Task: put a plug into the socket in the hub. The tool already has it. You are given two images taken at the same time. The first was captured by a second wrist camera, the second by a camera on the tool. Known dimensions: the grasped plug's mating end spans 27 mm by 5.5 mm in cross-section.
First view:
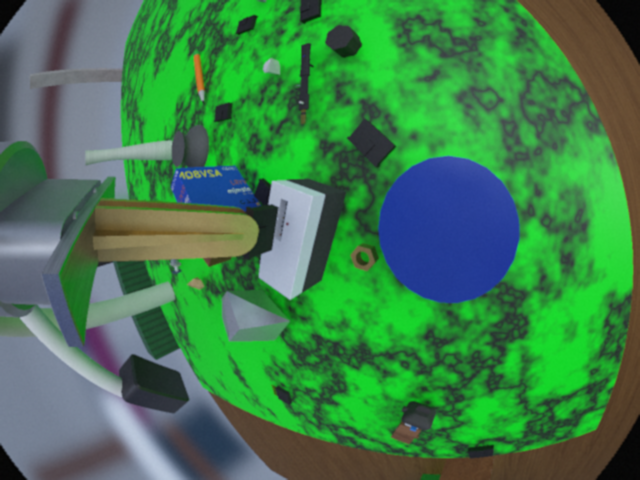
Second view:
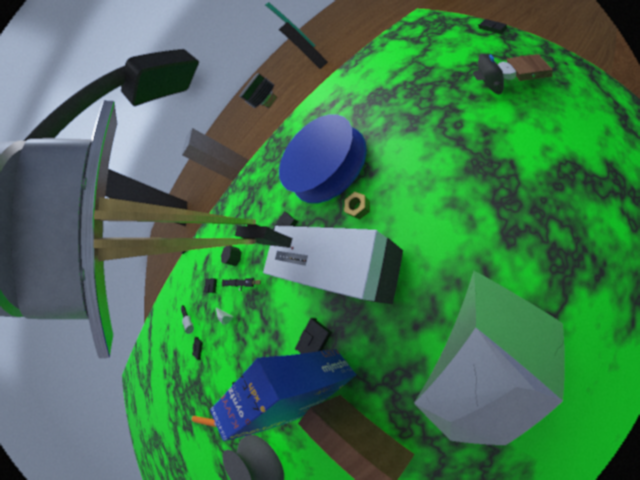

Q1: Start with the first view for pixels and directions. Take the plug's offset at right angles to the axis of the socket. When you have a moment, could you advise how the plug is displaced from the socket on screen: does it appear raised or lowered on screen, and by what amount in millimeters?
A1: Lowered, 3.0 mm
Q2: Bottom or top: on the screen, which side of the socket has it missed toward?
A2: bottom
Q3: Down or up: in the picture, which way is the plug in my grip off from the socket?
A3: down
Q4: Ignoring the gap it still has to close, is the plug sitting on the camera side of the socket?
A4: Yes
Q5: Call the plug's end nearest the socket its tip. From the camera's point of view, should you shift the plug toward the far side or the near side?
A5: The far side
